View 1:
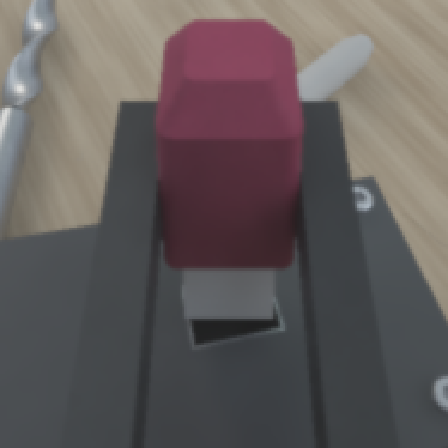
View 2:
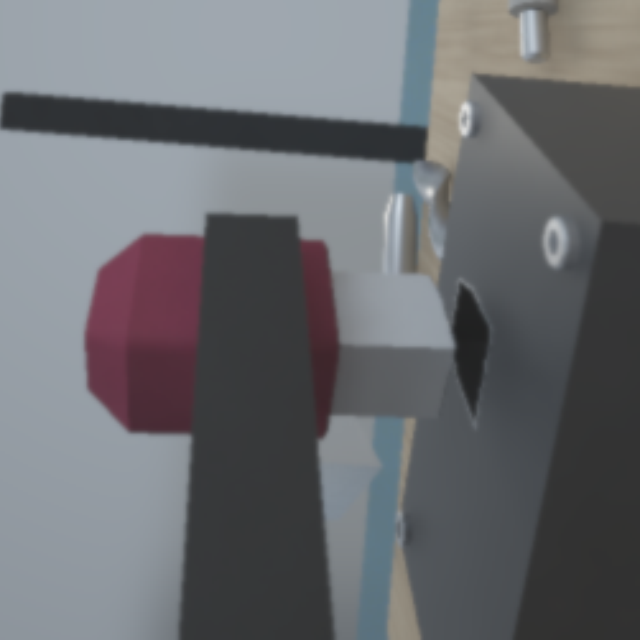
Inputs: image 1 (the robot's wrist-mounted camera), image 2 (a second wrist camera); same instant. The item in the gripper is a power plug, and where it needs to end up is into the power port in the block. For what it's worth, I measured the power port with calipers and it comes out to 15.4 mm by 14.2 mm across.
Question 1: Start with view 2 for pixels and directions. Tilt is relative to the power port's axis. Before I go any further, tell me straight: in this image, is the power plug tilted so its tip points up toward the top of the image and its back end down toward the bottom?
Yes
